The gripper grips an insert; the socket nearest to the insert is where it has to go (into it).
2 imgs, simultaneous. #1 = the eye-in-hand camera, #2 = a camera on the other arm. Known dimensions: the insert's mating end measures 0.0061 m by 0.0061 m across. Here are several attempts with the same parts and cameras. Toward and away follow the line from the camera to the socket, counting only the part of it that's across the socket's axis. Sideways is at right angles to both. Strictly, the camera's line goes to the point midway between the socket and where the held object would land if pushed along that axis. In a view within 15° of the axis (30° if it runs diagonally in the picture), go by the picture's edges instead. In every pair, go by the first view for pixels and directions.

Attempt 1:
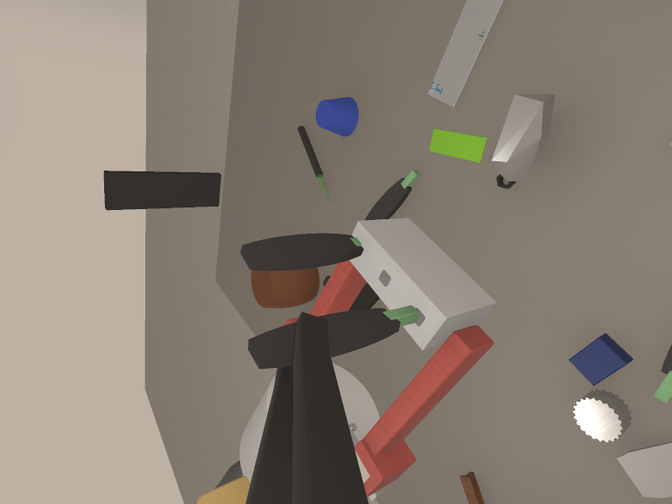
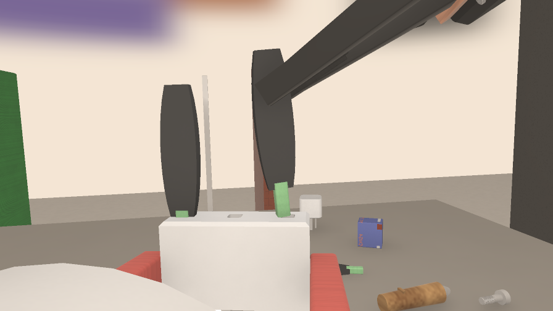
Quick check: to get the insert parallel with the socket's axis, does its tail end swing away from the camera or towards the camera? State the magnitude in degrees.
Towards, 6°

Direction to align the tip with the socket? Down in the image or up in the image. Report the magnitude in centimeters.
Down, 0.18 cm

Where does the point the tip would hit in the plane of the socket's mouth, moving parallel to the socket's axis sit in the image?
[414, 313]

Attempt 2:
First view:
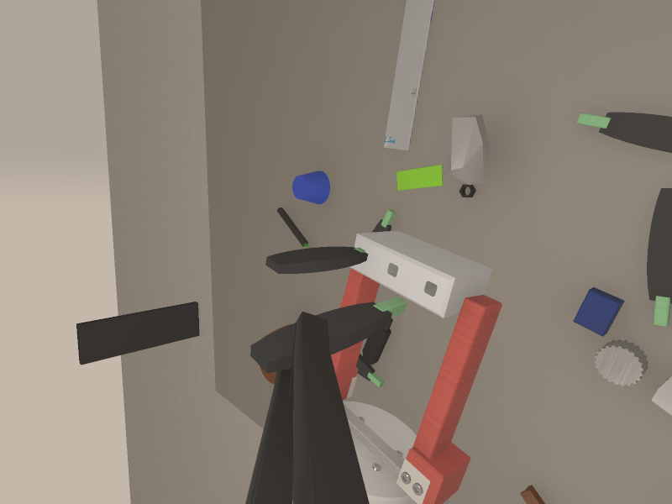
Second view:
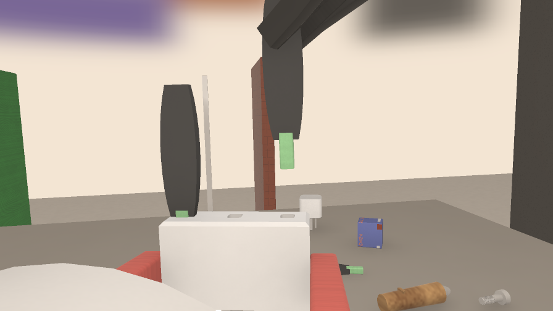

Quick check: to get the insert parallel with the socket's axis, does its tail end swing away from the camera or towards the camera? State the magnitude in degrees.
Towards, 4°

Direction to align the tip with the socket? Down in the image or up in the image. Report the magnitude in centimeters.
Up, 0.34 cm

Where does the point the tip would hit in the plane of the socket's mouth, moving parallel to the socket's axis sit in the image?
[429, 296]

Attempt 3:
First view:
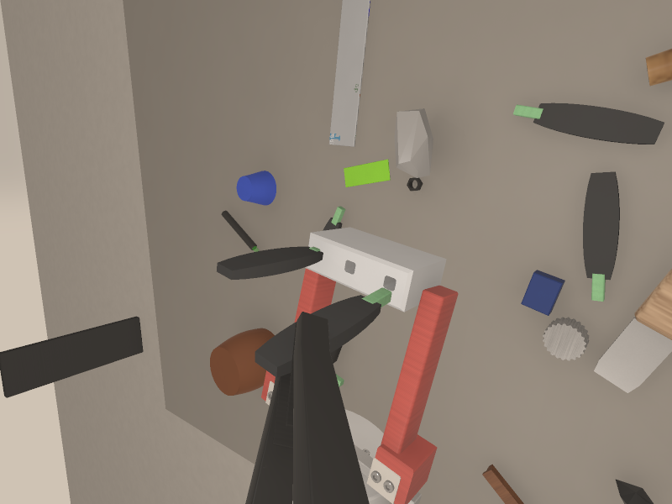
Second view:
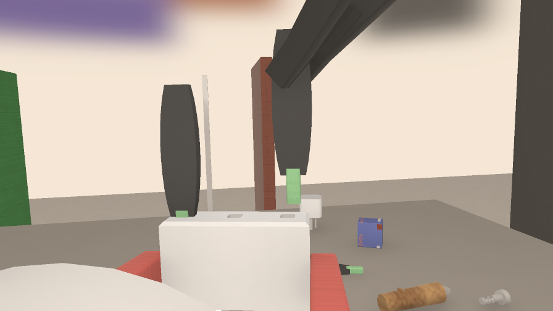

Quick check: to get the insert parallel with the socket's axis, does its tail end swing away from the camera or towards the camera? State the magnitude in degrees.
Towards, 4°

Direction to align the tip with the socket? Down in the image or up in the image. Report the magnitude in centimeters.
Up, 0.44 cm

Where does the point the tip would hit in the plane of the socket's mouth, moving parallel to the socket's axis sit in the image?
[393, 291]

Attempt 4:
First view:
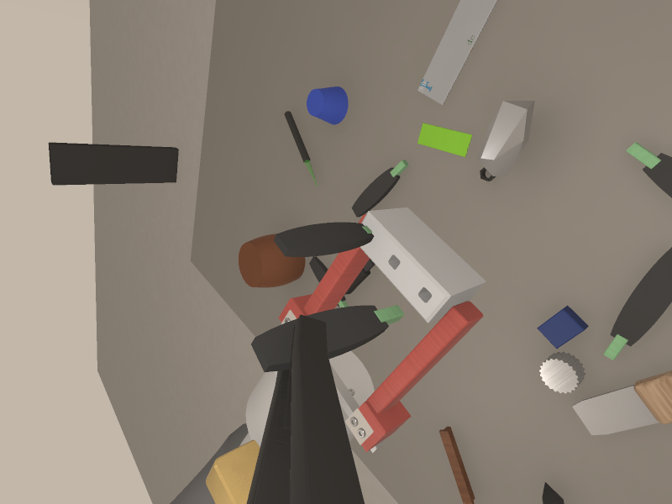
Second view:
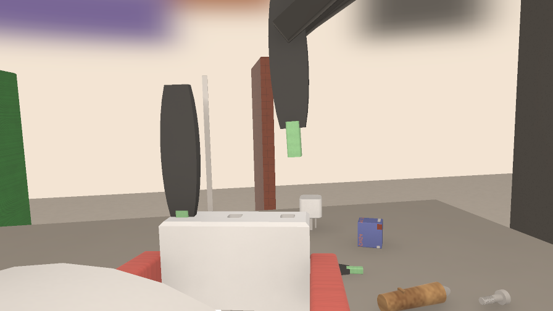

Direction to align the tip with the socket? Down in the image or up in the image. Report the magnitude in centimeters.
Up, 0.33 cm

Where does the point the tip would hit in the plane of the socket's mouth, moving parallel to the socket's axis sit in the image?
[430, 300]
